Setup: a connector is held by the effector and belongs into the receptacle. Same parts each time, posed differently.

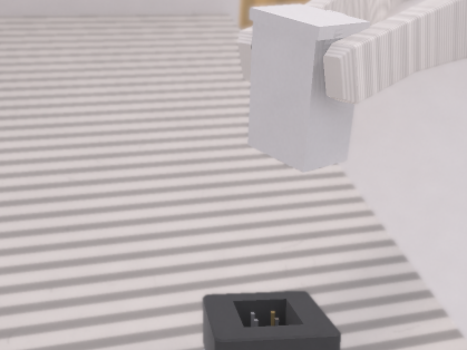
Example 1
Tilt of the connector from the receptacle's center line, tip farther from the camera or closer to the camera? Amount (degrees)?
farther, 16 deg
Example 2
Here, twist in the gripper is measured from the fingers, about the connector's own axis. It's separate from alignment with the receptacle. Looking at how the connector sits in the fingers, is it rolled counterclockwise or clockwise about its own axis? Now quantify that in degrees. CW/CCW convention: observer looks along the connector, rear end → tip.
clockwise, 4 deg
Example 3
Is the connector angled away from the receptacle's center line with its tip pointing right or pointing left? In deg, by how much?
left, 3 deg
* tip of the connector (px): (296, 153)
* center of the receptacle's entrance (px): (266, 312)
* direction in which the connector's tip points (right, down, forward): [-0.06, 0.84, 0.54]
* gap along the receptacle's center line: 31 mm

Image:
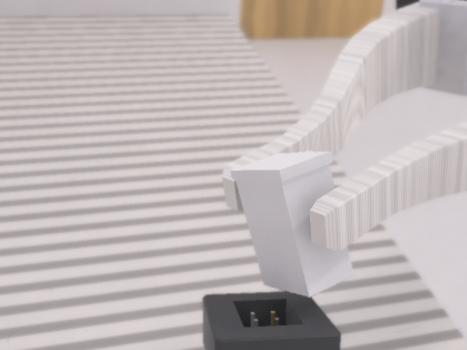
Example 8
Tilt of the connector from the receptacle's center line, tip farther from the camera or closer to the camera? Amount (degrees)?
farther, 3 deg
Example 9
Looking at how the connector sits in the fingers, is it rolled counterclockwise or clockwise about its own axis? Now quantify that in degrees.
clockwise, 9 deg
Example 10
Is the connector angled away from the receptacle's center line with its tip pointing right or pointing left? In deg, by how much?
right, 15 deg
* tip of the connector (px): (307, 281)
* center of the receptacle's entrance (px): (266, 312)
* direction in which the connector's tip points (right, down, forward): [0.24, 0.91, 0.33]
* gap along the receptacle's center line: 6 mm

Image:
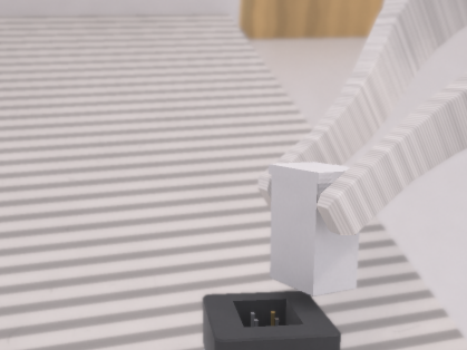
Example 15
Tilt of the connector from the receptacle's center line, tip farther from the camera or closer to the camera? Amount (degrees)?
0 deg
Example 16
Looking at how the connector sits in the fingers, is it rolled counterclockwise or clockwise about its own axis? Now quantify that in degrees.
0 deg
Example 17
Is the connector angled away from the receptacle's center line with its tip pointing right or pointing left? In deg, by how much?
0 deg
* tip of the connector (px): (311, 283)
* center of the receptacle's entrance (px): (266, 312)
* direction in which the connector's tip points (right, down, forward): [-0.02, 0.96, 0.29]
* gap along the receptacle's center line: 3 mm

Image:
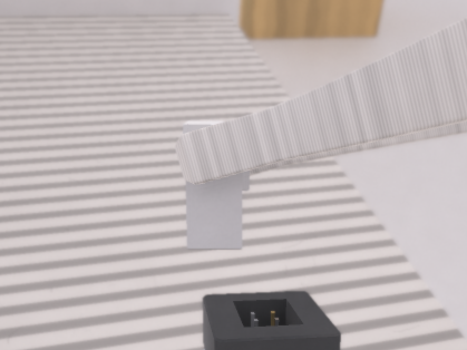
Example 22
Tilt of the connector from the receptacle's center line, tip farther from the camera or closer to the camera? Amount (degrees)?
0 deg
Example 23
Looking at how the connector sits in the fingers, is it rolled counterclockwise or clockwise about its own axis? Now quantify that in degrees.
counterclockwise, 10 deg
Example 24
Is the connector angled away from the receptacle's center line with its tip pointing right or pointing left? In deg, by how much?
0 deg
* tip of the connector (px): (215, 241)
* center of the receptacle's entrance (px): (266, 312)
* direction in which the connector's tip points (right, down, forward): [-0.02, 0.96, 0.29]
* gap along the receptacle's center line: 11 mm

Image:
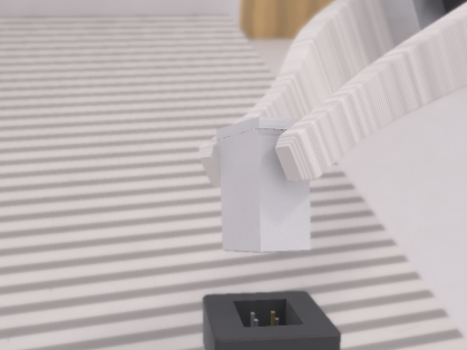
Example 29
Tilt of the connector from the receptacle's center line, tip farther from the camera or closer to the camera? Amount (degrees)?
closer, 11 deg
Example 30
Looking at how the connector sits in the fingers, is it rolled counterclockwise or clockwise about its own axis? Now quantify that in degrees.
clockwise, 15 deg
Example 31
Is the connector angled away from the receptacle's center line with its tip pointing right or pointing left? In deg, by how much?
right, 2 deg
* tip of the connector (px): (265, 251)
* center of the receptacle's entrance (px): (266, 312)
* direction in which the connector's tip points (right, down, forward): [0.02, 0.99, 0.10]
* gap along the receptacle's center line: 12 mm

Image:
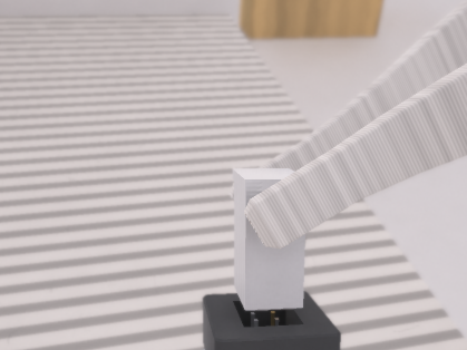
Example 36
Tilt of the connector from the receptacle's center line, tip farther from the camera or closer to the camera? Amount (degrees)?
0 deg
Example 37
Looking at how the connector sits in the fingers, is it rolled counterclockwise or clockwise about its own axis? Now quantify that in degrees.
0 deg
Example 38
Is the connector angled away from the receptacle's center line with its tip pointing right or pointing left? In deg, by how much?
0 deg
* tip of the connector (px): (266, 297)
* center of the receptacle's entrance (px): (266, 312)
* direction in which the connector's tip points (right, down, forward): [-0.02, 0.96, 0.29]
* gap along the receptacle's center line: 3 mm

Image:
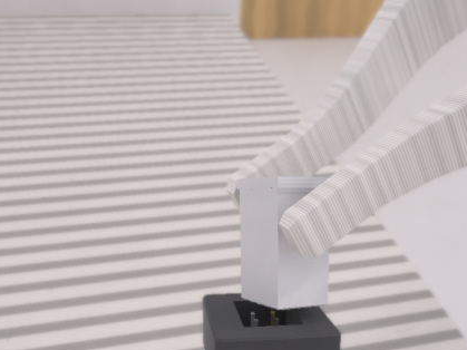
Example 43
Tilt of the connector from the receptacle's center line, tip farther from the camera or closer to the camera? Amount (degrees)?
closer, 8 deg
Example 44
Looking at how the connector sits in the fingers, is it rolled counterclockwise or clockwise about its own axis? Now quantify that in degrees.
clockwise, 1 deg
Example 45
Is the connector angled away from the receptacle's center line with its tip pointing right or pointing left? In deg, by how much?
right, 2 deg
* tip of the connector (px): (283, 302)
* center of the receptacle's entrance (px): (266, 312)
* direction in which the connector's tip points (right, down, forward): [0.01, 0.99, 0.15]
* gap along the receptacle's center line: 2 mm

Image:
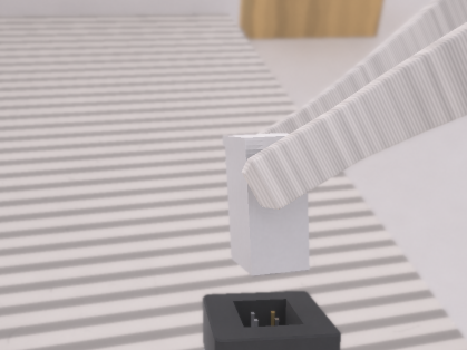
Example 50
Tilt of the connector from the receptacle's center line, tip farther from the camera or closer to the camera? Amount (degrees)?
closer, 1 deg
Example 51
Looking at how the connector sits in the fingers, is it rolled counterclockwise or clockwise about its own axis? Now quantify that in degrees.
counterclockwise, 5 deg
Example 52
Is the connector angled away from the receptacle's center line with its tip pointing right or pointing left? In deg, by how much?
right, 3 deg
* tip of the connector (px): (268, 265)
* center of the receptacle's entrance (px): (266, 312)
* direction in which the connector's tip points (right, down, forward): [0.04, 0.96, 0.27]
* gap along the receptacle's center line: 10 mm
